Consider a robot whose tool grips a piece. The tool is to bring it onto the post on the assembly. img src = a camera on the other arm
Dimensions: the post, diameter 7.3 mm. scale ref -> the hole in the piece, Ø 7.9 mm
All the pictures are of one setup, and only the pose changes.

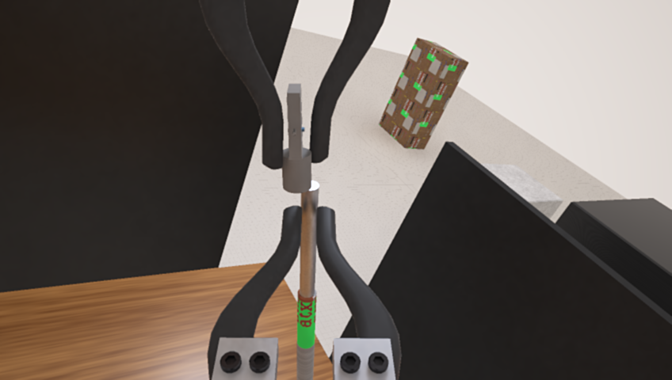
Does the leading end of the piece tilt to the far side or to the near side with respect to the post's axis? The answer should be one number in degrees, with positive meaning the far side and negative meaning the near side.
-5
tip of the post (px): (310, 185)
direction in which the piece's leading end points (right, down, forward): [-0.01, 0.88, 0.47]

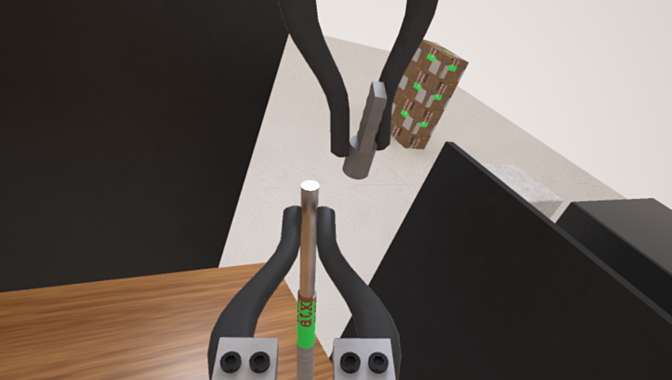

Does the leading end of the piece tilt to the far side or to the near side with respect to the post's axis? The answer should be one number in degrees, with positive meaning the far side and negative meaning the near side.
8
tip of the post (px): (310, 185)
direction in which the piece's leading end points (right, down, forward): [-0.20, 0.74, 0.64]

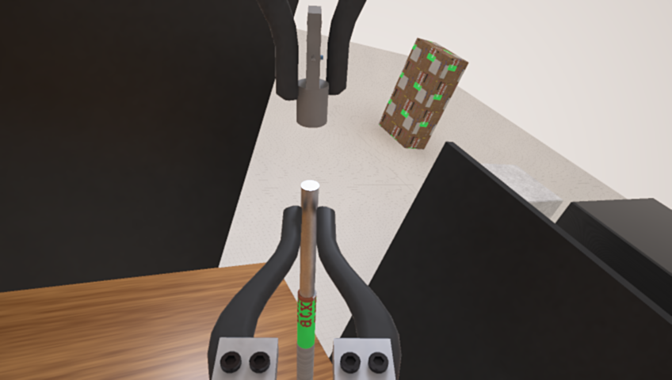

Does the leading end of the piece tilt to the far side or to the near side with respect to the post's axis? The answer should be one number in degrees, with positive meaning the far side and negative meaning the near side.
0
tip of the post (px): (310, 185)
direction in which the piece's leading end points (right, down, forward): [-0.05, 0.84, 0.55]

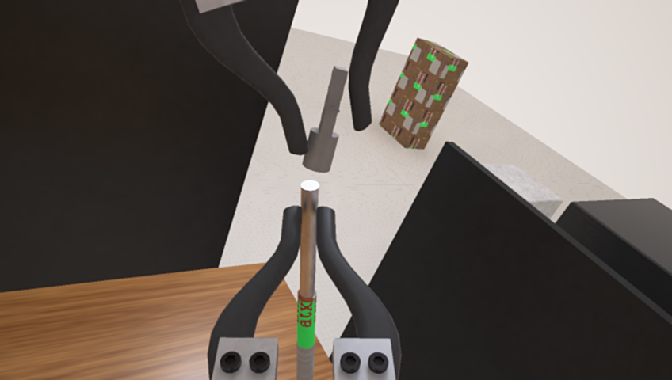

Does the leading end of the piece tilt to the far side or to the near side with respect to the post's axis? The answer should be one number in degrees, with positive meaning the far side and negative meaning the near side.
-13
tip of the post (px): (310, 185)
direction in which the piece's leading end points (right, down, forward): [-0.25, 0.91, 0.33]

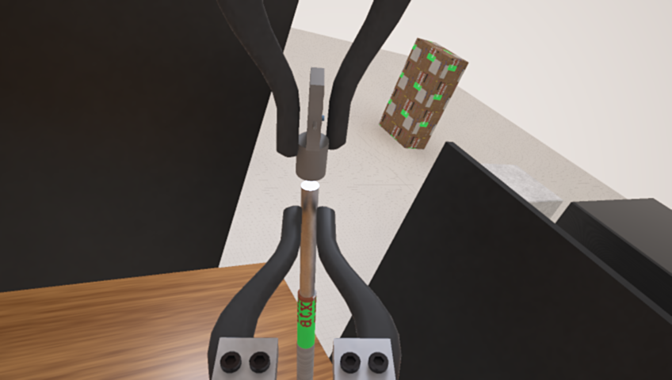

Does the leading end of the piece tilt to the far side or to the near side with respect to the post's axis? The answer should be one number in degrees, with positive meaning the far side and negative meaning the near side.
8
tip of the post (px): (310, 185)
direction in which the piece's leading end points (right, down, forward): [-0.09, 0.75, 0.65]

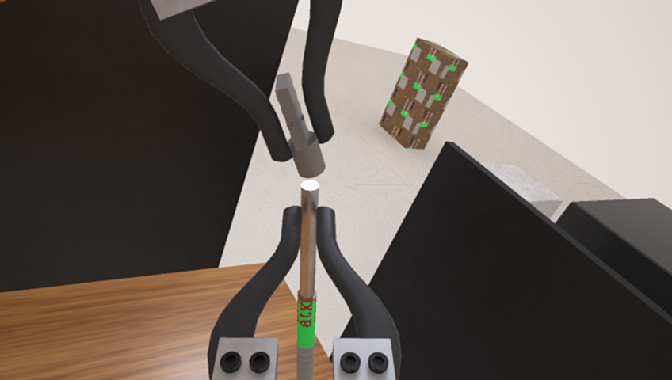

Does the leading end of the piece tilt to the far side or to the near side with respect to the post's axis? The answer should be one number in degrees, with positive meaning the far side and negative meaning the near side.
7
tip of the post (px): (310, 185)
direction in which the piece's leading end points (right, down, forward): [0.23, 0.74, 0.63]

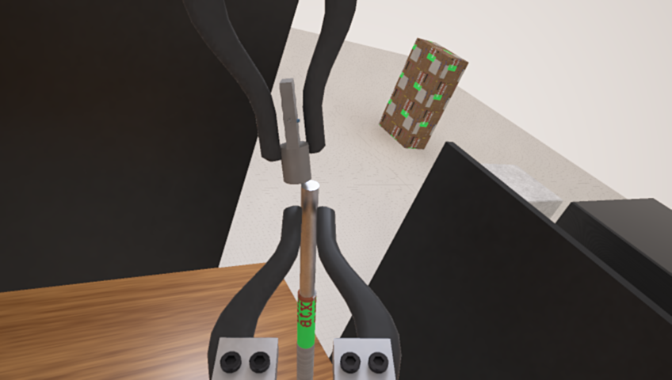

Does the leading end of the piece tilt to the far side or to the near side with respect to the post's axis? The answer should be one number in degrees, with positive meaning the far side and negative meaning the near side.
-12
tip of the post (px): (310, 185)
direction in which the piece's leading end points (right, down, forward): [0.07, 0.93, 0.36]

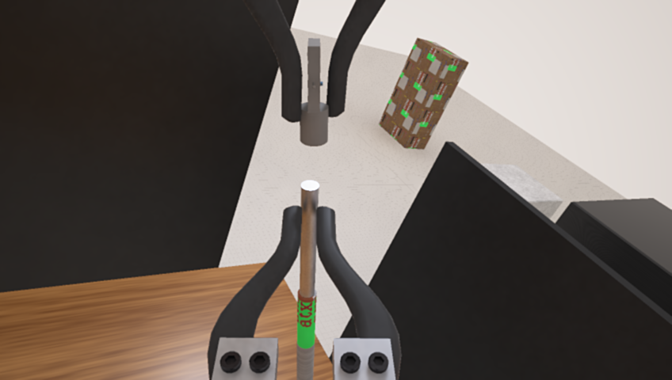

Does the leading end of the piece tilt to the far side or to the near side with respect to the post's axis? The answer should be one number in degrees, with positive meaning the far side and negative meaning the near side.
-1
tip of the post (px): (310, 185)
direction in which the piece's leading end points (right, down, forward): [-0.03, 0.85, 0.53]
